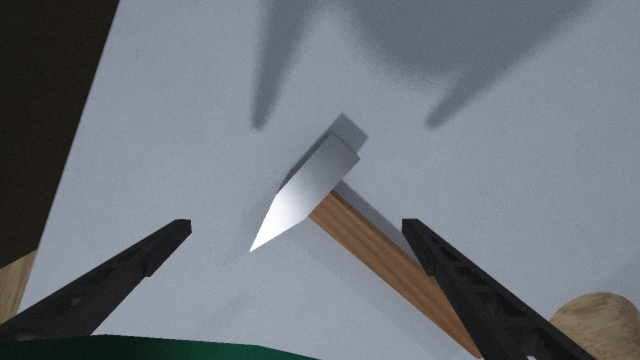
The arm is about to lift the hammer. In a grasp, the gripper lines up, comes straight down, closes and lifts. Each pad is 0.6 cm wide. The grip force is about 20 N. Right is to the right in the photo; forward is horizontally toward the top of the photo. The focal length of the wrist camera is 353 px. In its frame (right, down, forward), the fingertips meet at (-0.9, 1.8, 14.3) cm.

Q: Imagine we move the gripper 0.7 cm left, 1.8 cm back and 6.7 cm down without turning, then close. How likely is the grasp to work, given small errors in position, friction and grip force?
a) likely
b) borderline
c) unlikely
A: b

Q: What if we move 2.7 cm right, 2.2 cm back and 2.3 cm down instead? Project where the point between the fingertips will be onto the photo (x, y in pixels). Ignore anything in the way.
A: (356, 250)

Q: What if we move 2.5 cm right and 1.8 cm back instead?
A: (358, 266)

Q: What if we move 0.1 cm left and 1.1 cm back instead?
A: (295, 251)

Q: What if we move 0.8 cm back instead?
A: (296, 243)

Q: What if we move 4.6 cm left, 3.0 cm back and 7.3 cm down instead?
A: (231, 229)

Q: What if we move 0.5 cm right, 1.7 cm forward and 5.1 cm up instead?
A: (300, 234)

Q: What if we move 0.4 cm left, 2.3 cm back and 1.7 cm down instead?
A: (290, 259)

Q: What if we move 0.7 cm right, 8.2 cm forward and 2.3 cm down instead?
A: (313, 19)
